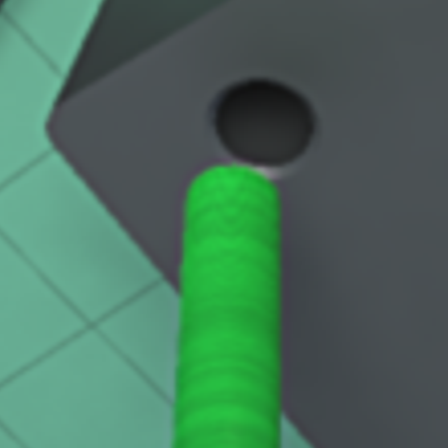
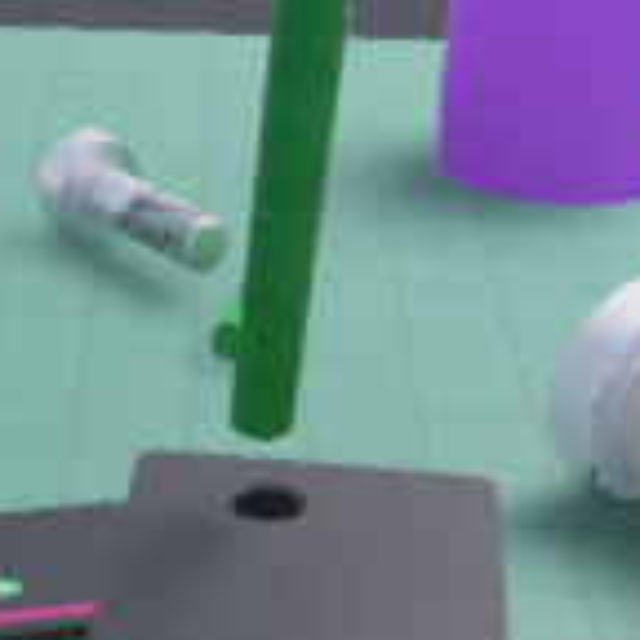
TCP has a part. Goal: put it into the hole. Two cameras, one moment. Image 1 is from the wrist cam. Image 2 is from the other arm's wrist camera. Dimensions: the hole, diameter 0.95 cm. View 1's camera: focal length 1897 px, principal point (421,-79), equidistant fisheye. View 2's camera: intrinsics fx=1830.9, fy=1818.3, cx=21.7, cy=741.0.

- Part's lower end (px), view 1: (233,203)
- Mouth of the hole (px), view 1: (262,129)
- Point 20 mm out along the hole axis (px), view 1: (233,243)
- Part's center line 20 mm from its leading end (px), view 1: (228,354)
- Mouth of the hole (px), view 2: (266,501)
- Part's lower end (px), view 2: (261,421)
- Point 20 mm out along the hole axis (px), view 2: (279,362)
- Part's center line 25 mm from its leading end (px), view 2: (282,249)
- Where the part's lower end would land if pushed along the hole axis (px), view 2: (254,500)
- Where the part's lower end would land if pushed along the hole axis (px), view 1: (250,139)
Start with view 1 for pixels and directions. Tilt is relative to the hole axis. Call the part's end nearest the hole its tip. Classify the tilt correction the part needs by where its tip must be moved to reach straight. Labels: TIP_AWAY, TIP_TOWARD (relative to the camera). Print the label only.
TIP_AWAY
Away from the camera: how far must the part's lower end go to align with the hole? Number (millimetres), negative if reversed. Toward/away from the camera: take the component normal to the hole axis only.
-1.4
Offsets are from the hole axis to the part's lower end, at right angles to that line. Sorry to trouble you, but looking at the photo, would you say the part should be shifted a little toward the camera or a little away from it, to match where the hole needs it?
toward
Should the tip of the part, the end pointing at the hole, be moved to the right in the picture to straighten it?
Yes
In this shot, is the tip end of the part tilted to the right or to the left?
It's tilted to the left.
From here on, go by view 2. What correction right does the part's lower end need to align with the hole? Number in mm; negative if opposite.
1.6
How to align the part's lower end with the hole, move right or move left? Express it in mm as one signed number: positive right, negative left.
1.6
